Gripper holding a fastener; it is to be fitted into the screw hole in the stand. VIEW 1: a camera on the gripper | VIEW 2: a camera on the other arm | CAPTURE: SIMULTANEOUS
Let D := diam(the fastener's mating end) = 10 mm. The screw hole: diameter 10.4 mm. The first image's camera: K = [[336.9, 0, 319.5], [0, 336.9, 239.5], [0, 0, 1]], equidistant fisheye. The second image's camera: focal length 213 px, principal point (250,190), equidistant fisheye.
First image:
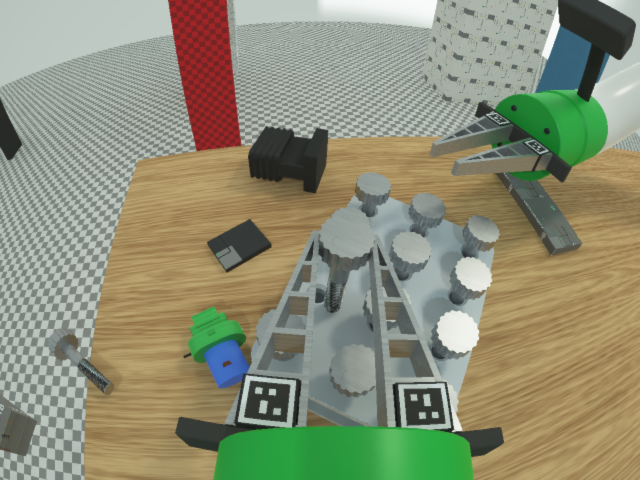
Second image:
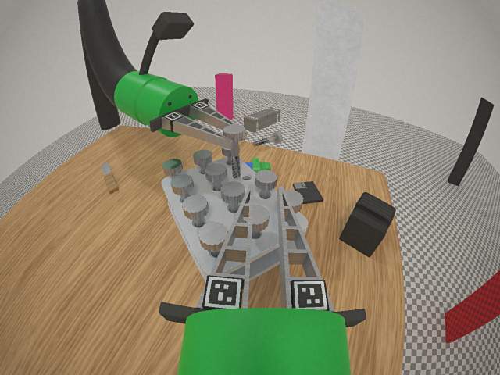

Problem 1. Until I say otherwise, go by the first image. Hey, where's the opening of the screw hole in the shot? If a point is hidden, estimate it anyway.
(317,294)
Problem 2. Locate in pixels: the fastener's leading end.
(332,305)
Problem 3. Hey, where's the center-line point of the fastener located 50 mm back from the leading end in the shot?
(343,253)
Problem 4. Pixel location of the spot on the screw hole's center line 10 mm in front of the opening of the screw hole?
(318,285)
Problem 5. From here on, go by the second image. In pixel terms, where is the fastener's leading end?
(236,176)
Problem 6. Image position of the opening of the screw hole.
(246,176)
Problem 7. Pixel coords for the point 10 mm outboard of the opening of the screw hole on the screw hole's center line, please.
(246,170)
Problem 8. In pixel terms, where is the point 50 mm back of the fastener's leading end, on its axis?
(234,139)
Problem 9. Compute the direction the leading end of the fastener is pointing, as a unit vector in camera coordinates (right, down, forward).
[0.01, 0.75, 0.66]
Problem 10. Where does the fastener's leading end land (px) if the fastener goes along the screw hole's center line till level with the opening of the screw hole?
(236,178)
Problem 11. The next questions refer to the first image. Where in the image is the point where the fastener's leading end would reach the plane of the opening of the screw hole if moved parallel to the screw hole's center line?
(331,307)
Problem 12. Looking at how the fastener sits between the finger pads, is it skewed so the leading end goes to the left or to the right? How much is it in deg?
Left, 2°
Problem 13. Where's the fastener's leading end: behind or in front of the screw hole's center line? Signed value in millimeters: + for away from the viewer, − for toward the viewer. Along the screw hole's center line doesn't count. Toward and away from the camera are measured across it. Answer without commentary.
-8
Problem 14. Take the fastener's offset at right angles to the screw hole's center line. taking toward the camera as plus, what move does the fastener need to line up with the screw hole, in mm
-8 mm
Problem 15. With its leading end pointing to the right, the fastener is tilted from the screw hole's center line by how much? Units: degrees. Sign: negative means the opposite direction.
-2
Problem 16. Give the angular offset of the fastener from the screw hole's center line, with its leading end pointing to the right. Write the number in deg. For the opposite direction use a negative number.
-2
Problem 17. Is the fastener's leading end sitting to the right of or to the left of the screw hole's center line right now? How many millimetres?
Right, 9 mm
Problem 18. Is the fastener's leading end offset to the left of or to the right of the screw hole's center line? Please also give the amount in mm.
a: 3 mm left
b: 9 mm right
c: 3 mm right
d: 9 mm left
b
